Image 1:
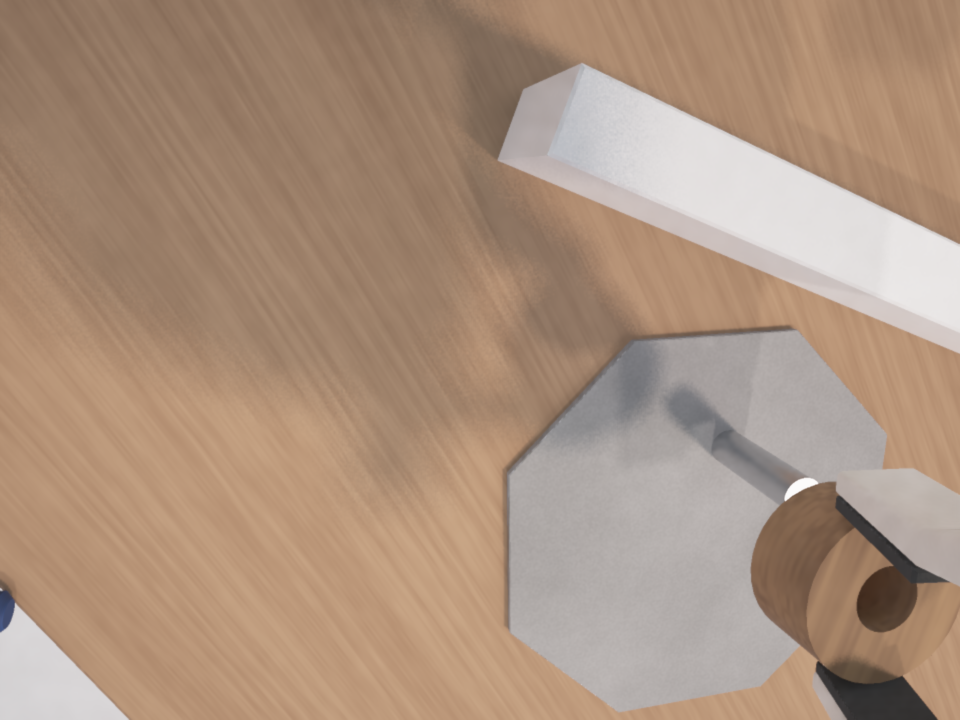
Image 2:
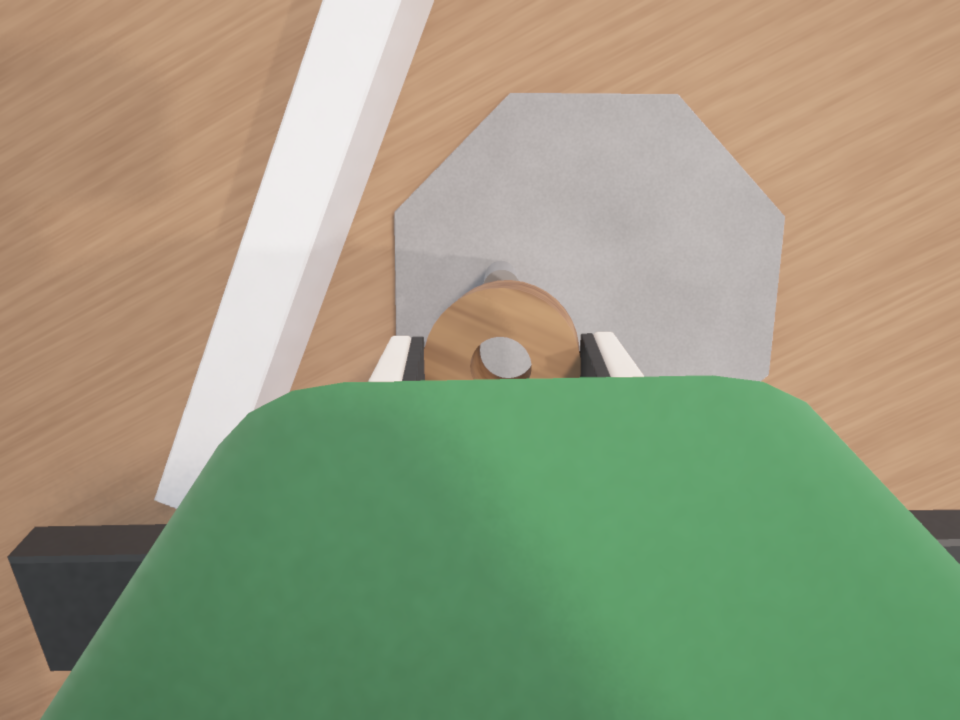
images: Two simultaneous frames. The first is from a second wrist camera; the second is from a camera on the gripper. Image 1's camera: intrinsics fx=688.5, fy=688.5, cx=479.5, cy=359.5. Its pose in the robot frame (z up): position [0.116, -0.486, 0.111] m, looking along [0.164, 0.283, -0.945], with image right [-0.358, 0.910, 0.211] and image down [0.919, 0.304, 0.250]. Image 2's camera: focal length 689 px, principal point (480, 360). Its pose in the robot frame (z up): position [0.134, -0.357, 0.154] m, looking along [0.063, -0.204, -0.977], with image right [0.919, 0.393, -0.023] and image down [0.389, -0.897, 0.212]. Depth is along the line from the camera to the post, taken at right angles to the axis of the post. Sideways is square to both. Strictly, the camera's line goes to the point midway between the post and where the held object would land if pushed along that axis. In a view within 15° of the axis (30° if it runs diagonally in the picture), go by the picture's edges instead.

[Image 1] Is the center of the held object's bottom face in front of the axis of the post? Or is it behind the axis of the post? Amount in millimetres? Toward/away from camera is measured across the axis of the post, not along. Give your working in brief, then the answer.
Leading end at (822, 558), post at (803, 497)
Gap along the axis ≈ 20.1 mm
Pushed straight on, it lands at (757, 508)
Its miss has a component of 29.2 px toward the viewer
Scale that way ≈ 3.77 px/mm
Offset = 29.2 / 3.77 = 7.7 mm
Answer: in front, 7.7 mm
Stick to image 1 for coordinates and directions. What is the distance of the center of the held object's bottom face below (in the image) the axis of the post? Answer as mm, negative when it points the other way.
+7.6
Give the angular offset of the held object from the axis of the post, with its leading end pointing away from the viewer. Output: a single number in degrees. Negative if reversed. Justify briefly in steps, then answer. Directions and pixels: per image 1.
If it were straight, the held object would be seen about 48° from end-on
It's seen about 45° from end-on
Its back end leans 48 - 45 = 3° toward the viewer, so its leading end points away from the viewer
Answer: +3
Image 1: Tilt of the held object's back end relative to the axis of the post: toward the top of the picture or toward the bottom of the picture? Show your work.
Leading end at (822, 558)
10 mm back along its center line: (862, 583)
If it were straight, that would be at (862, 589)
The difference has a component of 4.6 px toward the top of the picture
At about 5.93 px/mm, that's 4.6 / 5.93 = 0.8 mm
Its back end leans asin(0.8 / 10) = 5° that way, so its leading end points toward the bottom of the picture
Answer: up
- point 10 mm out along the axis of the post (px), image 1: (835, 519)
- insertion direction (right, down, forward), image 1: [-0.21, -0.25, 0.94]
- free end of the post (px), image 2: (501, 288)
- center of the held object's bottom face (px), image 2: (507, 351)
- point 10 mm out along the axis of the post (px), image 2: (501, 293)
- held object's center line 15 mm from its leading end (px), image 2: (500, 366)
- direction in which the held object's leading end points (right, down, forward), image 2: [0.12, -0.21, 0.97]
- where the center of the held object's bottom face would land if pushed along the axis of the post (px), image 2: (506, 334)
